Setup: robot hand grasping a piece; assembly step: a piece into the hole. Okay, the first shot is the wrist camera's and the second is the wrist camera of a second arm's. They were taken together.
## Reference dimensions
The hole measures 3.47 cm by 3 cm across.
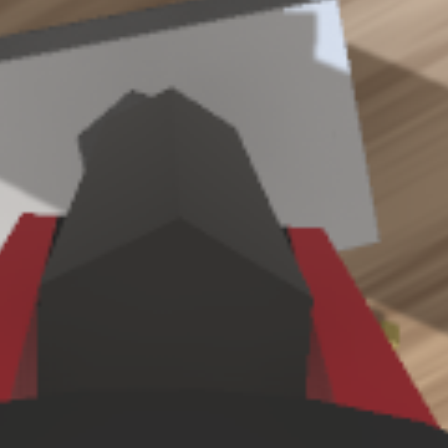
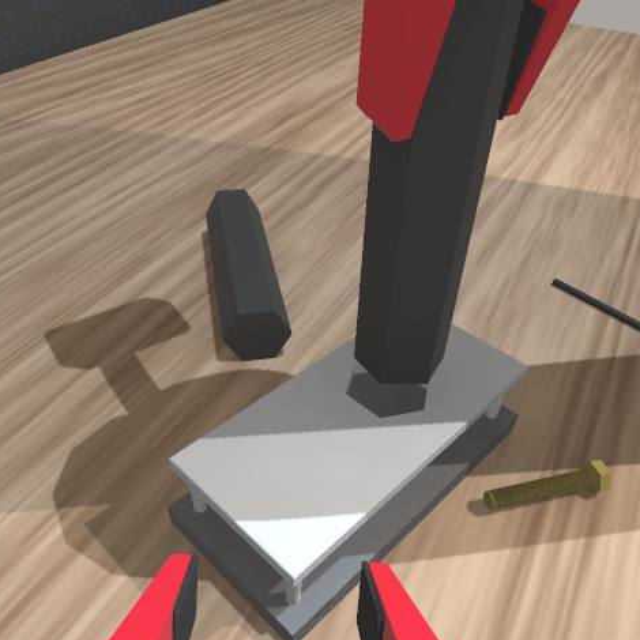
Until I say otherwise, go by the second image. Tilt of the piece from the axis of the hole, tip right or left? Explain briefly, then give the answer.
Tip at x=398, y=357
50 mm back along its center line: x=417, y=236
If it were straight, that would be at x=422, y=238
The difference has a component of 5.0 px left
At about 3.2 px/mm, that's 5.0 / 3.2 = 1.6 mm
Its tail end leans asin(1.6 / 50) = 2° that way, so its tip points right
Answer: Right

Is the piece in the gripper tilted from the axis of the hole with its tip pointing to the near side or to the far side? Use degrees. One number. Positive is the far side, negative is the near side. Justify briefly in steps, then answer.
If it were straight, the piece would be seen about 50° from end-on
It's seen about 51° from end-on
Its tail end leans 51 - 50 = 1° to the far side, so its tip points to the near side
Answer: -1

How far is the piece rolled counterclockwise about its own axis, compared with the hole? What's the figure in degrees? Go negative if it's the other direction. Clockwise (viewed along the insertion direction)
-14

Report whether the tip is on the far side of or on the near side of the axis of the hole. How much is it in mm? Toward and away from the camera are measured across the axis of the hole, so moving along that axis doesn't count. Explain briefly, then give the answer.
The second image: tip at x=398, y=357, hole at x=388, y=386
The first image: tip at x=168, y=161, hole at x=145, y=160
Let g be the gap along the axis, d the offset away from the second image's camera, and s the offset to the right in the second image
s ≈ 1.9 mm
In the second image it looks 11.4 mm out along the axis: 0.73 g + 0.69 d = 11.4
In the first image it looks -0.1 mm out along the axis: 0.22 g - 0.7 d + 0.68 s = -0.1
Solving: g = 10.6 mm, d = 5.3 mm
Answer: Far side, 5.3 mm
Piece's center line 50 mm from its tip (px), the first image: x=169, y=211
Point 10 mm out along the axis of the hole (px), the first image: x=145, y=170
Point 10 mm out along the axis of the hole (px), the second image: x=391, y=367
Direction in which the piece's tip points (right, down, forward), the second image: [-0.01, 0.71, 0.71]
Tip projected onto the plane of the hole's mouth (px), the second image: x=394, y=378
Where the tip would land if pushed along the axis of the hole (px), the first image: x=167, y=151

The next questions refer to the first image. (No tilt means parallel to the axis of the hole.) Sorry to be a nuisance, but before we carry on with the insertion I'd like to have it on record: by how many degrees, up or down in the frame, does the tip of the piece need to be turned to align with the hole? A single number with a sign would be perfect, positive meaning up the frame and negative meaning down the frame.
+2°
